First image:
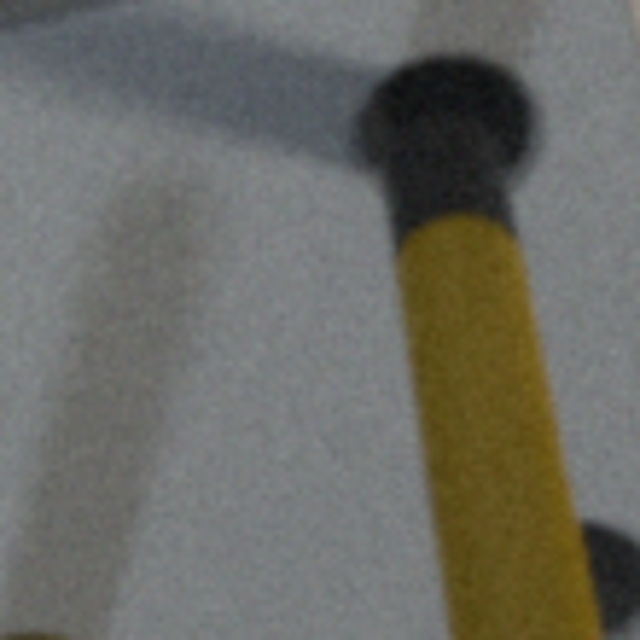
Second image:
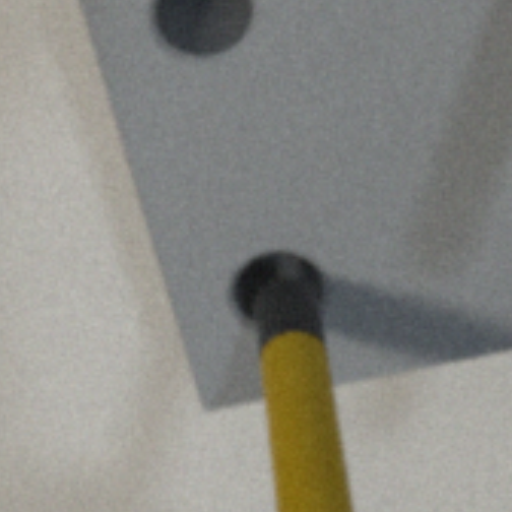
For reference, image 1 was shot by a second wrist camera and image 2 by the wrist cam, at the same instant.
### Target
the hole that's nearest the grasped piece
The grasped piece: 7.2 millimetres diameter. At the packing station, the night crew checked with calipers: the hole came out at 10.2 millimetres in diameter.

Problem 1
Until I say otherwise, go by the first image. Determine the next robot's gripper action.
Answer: It's lined up and straight, so slide it straight in.
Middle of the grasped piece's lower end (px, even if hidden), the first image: (440, 156)
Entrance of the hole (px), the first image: (447, 134)
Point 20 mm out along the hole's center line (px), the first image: (483, 330)
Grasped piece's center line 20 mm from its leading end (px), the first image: (475, 356)
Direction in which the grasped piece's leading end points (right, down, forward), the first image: [0.06, -0.49, 0.87]
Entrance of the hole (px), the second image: (279, 293)
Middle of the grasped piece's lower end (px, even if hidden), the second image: (285, 300)
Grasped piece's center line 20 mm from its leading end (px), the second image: (300, 406)
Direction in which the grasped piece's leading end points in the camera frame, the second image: [0.08, -0.50, 0.86]
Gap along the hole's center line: 1.9 mm
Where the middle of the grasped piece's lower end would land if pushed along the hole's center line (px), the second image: (284, 290)
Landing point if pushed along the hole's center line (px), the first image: (437, 139)

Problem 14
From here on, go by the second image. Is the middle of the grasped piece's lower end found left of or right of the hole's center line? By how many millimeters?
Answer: Right, 0.6 mm

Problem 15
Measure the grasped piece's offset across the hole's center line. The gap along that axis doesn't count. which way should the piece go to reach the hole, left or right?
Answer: left
